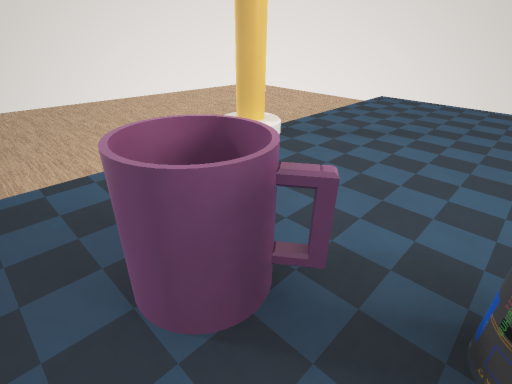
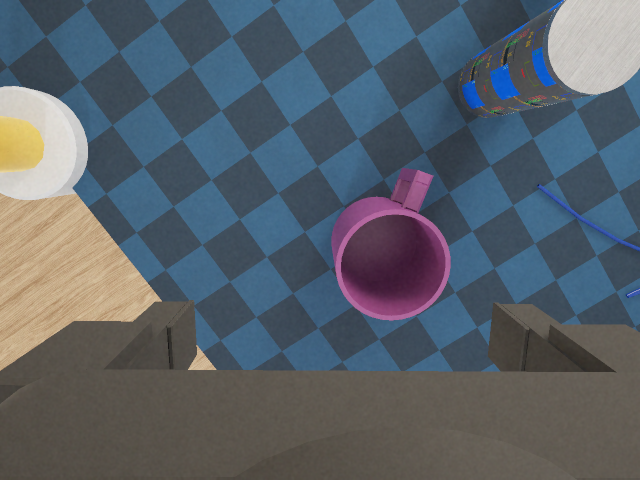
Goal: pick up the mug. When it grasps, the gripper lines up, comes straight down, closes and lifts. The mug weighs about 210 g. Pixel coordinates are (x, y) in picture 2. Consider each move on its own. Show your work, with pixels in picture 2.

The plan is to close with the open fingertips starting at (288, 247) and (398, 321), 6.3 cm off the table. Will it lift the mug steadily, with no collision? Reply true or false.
Way in: clear.
The fingers overlap it by 2.3 cm from their tips.
They only catch its edge, so the first finger pushes it aside.
Answer: false

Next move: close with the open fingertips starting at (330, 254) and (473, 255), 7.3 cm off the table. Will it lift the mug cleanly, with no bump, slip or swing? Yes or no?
Way in: clear.
The fingers overlap it by 1.3 cm from their tips.
Width at the pads: 7.8 cm
Once gripped, the pads press on it head-on.
Weight: about 210 g
Center of mass: (384, 243), 0.1 cm horizontally from the middle of where it's gripped
The pads can hold that.
Answer: Yes

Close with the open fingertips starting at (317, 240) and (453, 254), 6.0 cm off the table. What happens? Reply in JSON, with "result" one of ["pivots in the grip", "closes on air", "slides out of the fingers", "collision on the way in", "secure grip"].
Way in: clear.
The fingers overlap it by 2.6 cm from their tips.
Width at the pads: 7.8 cm
Once gripped, the pads press on it head-on.
Weight: about 210 g
Center of mass: (384, 243), 0.3 cm horizontally from the middle of where it's gripped
The pads can hold that.
Answer: {"result": "secure grip"}

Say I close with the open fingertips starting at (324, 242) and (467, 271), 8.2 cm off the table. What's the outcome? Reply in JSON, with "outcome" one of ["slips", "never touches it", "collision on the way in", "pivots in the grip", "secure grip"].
Way in: clear.
The fingers overlap it by 0.4 cm from their tips.
Width at the pads: 7.9 cm
Once gripped, the pads press on it head-on.
Weight: about 210 g
Center of mass: (384, 243), 0.8 cm horizontally from the middle of where it's gripped
The pads can hold that.
Answer: {"outcome": "secure grip"}

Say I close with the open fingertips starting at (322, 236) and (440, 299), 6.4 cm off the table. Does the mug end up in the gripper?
Way in: clear.
The fingers overlap it by 2.2 cm from their tips.
Width at the pads: 7.9 cm
Once gripped, the pads press on it head-on.
Weight: about 210 g
Center of mass: (384, 243), 1.5 cm horizontally from the middle of where it's gripped
The pads can hold that.
Answer: Yes.

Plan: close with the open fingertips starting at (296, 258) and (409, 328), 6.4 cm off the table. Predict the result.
Way in: clear.
The fingers overlap it by 2.2 cm from their tips.
They meet a corner or a slope.
That's too steep for friction to hold.
Answer: It slips out as the fingers close.
